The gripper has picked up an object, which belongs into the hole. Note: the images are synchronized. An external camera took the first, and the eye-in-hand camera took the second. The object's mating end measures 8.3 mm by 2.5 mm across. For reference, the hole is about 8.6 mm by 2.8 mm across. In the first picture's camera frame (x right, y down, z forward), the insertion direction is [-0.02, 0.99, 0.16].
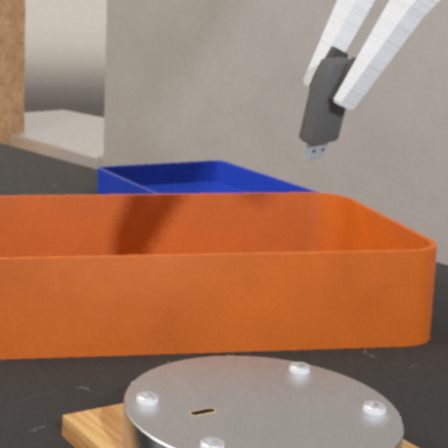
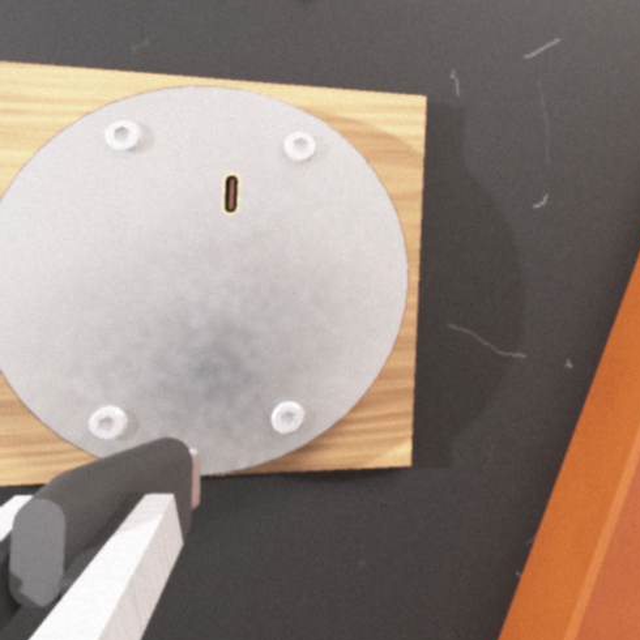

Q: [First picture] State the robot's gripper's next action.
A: Swing the object's back end 8.2° left and 15.5° away from the camera, pivoting on its tip. Shift the object 30.5 mm left and 30.1 mm towards the camera. Then push it straight in.
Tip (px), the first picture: [313, 157]
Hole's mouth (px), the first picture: [202, 411]
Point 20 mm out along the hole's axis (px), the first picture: [205, 350]
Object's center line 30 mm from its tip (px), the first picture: [334, 71]
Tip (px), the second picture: [191, 479]
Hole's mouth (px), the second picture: [231, 193]
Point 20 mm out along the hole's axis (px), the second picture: [220, 190]
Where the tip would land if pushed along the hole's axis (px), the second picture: [244, 385]
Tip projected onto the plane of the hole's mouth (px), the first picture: [300, 384]

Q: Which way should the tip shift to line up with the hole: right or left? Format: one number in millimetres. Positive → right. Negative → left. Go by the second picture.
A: -3.1

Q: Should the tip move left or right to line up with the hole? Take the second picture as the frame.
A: Left

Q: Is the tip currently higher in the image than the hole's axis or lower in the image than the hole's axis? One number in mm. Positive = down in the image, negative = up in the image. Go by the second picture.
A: 42.7

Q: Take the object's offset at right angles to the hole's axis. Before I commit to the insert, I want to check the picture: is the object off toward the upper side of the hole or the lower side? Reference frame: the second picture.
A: It's off toward the lower side in the picture.
